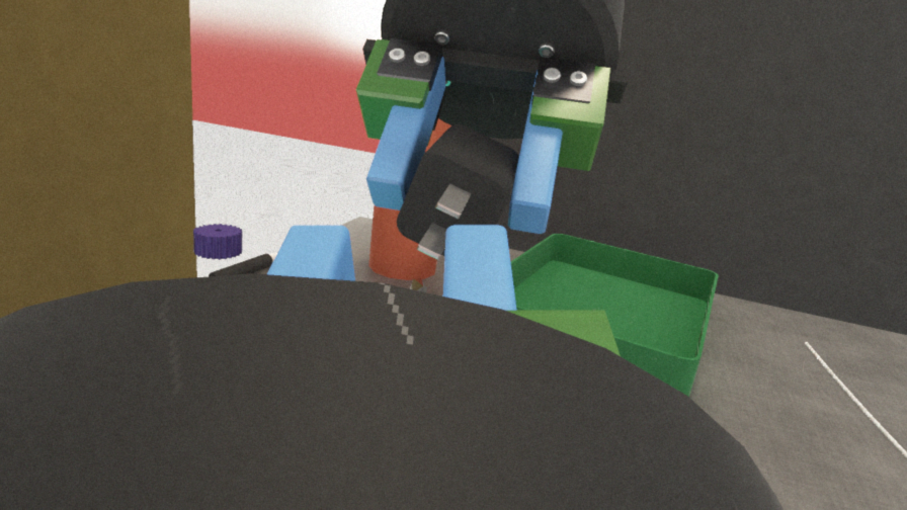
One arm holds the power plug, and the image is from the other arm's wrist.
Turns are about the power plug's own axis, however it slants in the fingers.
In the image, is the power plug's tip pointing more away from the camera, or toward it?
toward

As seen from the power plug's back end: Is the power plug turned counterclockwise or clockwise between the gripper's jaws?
counterclockwise

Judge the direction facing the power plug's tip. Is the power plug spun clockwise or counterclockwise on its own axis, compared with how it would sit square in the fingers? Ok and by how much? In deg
18° clockwise
